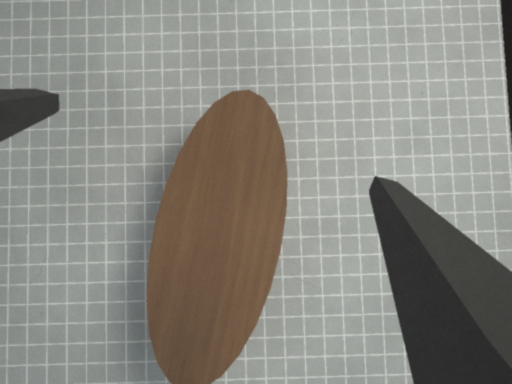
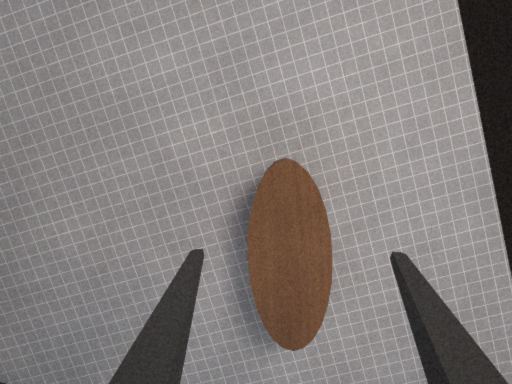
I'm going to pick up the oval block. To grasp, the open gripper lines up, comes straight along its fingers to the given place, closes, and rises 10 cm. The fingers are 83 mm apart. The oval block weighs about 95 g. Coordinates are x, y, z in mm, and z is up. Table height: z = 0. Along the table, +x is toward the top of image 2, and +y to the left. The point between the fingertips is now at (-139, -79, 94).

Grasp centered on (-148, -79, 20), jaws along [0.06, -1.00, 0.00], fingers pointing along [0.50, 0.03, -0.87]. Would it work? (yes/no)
yes
